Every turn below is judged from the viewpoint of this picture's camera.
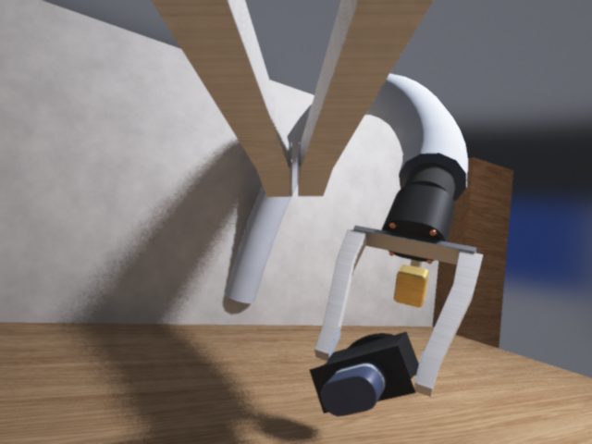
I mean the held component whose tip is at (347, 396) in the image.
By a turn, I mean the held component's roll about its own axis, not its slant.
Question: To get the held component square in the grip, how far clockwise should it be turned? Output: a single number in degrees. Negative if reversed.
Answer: 32
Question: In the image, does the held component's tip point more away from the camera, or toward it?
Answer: Toward
